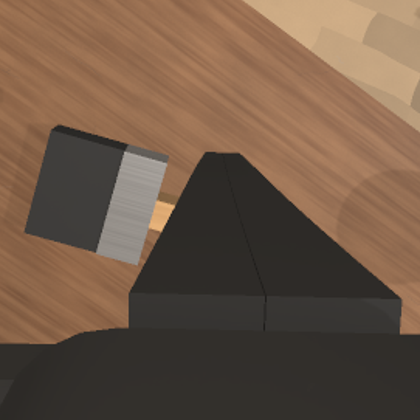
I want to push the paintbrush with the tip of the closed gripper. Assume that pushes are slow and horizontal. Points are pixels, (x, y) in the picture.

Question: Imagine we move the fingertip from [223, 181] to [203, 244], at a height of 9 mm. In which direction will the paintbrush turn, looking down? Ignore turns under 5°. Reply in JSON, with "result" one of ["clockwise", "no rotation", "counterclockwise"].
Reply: {"result": "clockwise"}

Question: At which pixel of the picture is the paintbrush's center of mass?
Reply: [137, 204]
